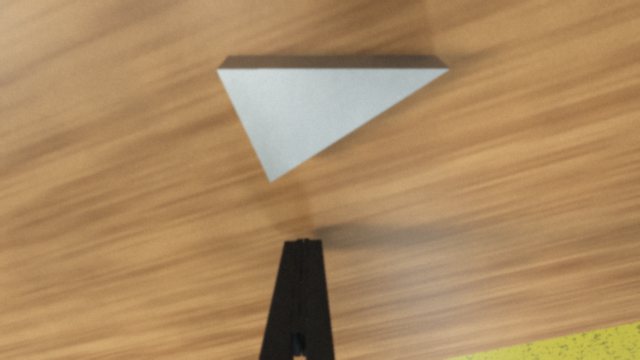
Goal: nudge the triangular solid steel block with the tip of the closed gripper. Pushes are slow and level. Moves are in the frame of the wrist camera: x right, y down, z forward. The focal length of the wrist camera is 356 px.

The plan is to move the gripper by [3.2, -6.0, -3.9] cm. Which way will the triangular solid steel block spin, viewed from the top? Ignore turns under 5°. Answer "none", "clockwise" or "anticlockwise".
anticlockwise
